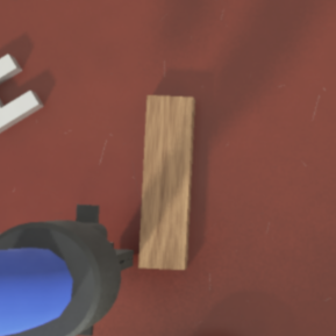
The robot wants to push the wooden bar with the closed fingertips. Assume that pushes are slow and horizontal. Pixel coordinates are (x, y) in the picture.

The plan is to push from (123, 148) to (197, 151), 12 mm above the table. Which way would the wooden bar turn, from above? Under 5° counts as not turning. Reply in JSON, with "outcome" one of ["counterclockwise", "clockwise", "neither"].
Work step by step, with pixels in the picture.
In the picture, it goes mostly right.
The center of mass is at (167, 182).
The push's line passes above the center of mass.
Pushing right, above the center of mass, turns it clockwise.
Answer: {"outcome": "clockwise"}
